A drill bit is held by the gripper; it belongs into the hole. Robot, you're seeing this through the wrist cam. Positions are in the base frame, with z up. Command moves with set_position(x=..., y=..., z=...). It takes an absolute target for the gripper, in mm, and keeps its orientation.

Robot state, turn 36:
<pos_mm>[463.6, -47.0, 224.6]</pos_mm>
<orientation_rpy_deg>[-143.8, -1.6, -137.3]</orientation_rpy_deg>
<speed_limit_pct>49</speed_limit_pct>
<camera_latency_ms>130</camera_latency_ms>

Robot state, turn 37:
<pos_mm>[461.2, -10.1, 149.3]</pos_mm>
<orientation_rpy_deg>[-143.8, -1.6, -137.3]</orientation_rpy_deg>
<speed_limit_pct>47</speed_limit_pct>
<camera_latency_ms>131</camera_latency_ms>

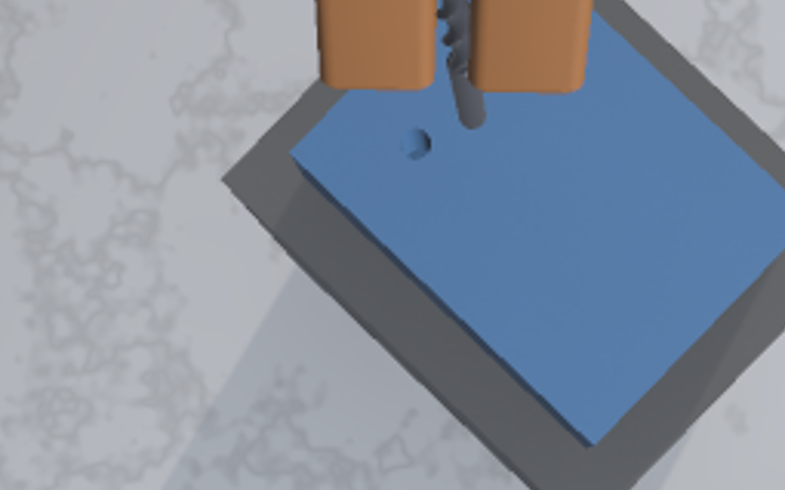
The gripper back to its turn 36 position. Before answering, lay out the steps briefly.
Now at [461.2, -10.1, 149.3]
Move by [2.4, -36.9, 75.3]
x: 461.2 + 2.4 = 463.6
y: -10.1 - 36.9 = -47.0
z: 149.3 + 75.3 = 224.6
So: set_position(x=463.6, y=-47.0, z=224.6)

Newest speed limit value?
47%

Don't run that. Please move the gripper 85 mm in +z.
set_position(x=461.2, y=-10.1, z=234.3)
